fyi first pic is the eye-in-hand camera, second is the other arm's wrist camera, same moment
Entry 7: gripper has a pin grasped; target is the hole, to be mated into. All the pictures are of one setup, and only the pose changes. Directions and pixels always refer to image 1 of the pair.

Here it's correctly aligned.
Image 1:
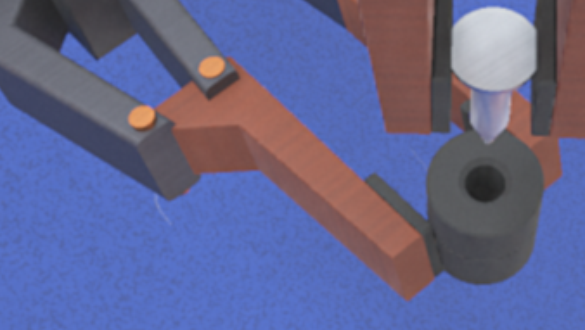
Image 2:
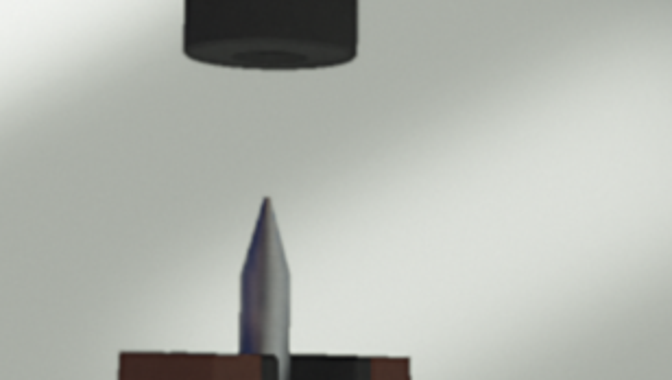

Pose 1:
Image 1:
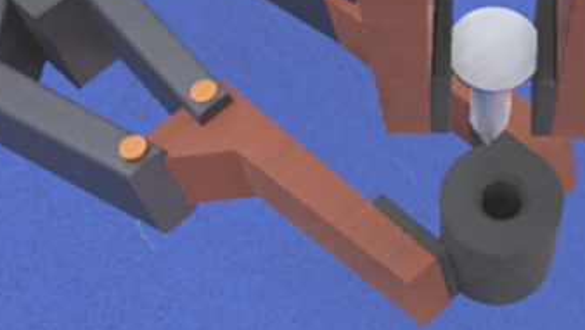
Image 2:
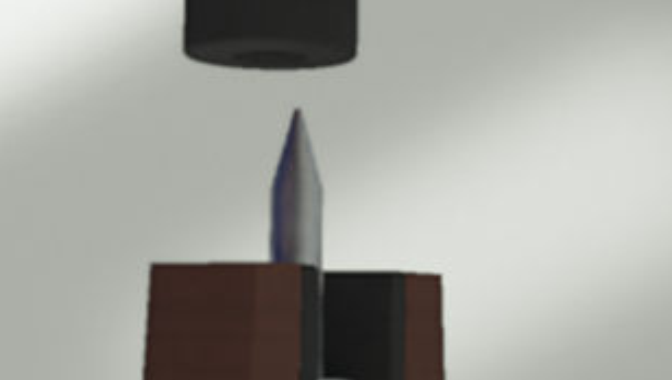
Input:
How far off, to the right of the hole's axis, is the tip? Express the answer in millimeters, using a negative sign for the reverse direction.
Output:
-3

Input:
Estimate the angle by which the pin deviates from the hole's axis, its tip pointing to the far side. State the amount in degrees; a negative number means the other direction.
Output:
0

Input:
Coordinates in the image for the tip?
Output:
x=487, y=141

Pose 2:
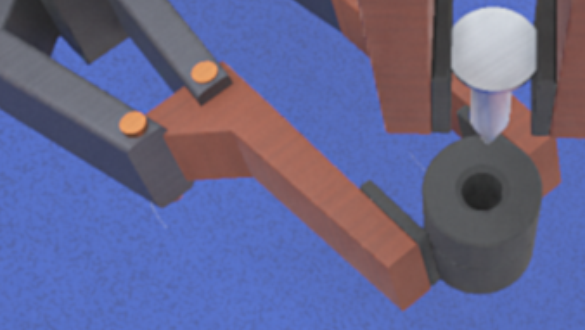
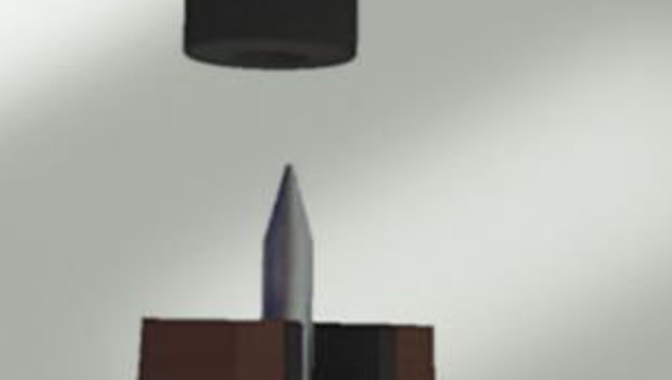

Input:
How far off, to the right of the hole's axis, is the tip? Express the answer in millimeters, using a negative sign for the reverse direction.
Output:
0

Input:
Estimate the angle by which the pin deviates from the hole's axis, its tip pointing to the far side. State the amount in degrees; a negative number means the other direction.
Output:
0

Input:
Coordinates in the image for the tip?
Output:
x=487, y=141

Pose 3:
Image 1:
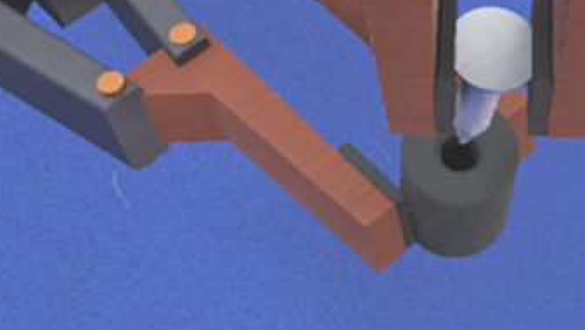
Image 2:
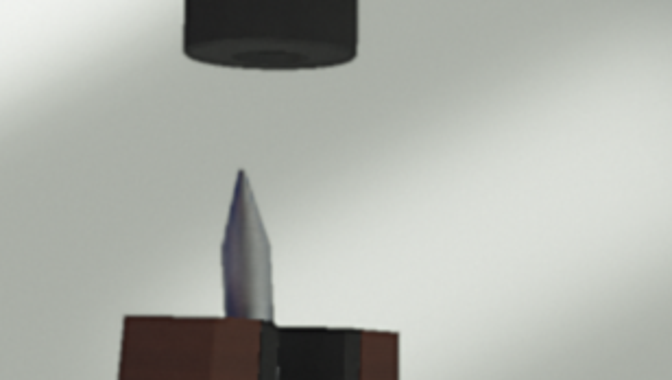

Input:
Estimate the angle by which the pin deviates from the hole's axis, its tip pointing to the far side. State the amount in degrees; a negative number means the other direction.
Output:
-1

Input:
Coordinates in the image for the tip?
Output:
x=462, y=141

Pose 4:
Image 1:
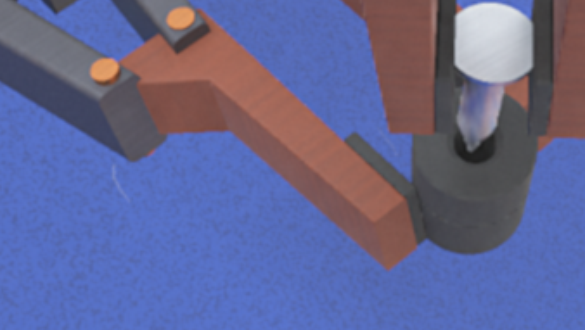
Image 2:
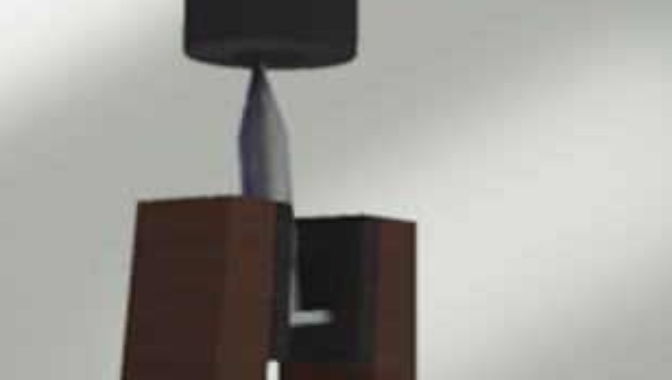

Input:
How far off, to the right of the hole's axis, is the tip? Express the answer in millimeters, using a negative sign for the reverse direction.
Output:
0

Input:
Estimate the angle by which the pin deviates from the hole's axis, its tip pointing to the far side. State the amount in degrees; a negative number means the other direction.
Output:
-5

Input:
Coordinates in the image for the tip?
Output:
x=471, y=148
